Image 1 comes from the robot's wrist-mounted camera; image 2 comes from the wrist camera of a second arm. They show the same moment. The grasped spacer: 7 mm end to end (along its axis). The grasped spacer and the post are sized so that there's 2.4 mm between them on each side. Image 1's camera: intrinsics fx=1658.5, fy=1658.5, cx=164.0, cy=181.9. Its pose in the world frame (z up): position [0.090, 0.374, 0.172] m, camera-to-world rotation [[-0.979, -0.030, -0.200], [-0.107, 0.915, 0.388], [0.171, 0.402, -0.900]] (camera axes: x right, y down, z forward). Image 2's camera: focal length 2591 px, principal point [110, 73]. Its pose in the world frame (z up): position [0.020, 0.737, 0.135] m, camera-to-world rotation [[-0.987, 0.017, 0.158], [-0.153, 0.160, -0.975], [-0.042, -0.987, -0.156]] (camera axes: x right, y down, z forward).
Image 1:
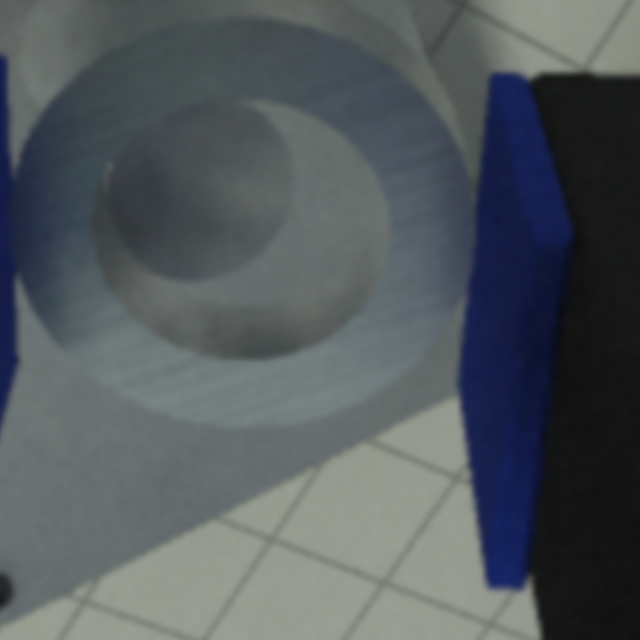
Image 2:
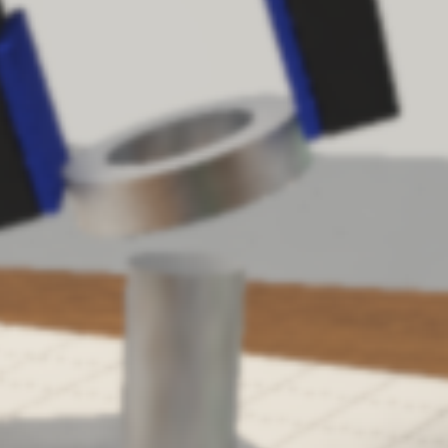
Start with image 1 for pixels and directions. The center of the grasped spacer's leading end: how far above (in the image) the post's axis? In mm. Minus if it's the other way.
4

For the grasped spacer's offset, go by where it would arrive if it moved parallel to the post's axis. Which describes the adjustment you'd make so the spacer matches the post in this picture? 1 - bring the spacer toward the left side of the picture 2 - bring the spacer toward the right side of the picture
1

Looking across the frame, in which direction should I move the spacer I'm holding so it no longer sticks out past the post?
To the left.

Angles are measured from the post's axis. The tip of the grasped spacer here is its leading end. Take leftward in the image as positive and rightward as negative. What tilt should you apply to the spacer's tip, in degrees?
19°

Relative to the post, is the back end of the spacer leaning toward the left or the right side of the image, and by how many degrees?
Toward the left side, 19 degrees

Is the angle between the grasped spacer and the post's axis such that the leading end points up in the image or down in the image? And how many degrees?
5 deg up
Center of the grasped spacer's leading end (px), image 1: [243, 184]
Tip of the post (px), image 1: [201, 191]
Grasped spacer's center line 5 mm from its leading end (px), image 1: [241, 219]
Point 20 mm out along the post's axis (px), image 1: [285, 306]
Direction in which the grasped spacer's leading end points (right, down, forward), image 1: [0.08, -0.46, 0.89]
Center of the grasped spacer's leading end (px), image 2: [195, 191]
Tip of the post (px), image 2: [186, 263]
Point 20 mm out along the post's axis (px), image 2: [193, 103]
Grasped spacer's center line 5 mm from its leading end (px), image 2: [184, 154]
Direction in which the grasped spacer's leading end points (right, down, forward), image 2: [0.29, 0.94, 0.19]
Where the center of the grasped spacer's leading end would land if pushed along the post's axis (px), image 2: [192, 257]
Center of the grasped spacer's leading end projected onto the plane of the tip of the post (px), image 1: [210, 143]

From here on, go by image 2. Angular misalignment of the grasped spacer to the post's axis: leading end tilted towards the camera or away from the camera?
Away
